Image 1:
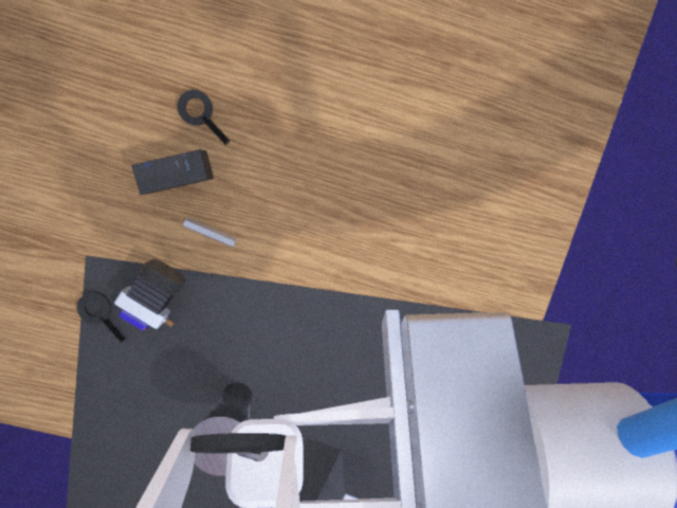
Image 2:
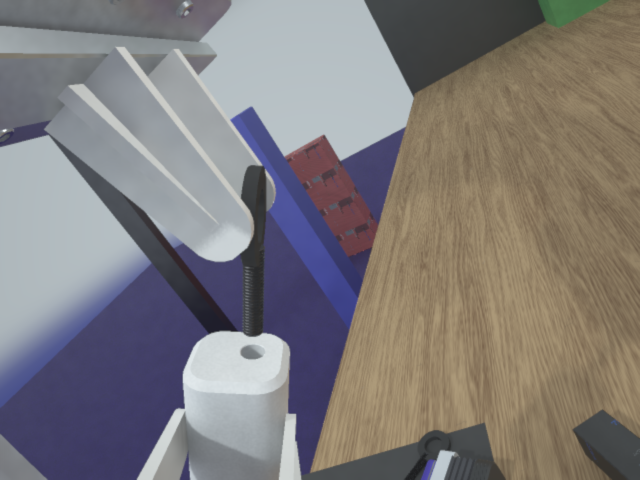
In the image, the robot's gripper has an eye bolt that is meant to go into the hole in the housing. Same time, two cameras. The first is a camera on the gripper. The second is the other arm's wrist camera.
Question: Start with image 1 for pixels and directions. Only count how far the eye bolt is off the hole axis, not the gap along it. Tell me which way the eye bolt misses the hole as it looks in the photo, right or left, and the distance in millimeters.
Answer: Left, 1.4 millimeters
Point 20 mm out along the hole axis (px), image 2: (252, 290)
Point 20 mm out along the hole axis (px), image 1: (253, 447)
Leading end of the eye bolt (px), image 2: (253, 331)
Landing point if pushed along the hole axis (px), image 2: (253, 348)
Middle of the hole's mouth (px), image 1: (258, 450)
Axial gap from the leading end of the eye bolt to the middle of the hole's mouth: 5.7 mm
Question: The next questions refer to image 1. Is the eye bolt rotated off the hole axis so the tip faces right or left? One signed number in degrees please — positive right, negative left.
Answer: 0
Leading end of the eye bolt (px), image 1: (253, 450)
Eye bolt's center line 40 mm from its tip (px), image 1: (236, 442)
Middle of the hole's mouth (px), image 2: (252, 351)
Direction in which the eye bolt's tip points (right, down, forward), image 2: [-0.06, 0.93, 0.37]
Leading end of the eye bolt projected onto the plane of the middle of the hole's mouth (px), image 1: (254, 450)
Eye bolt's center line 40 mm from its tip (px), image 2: (254, 197)
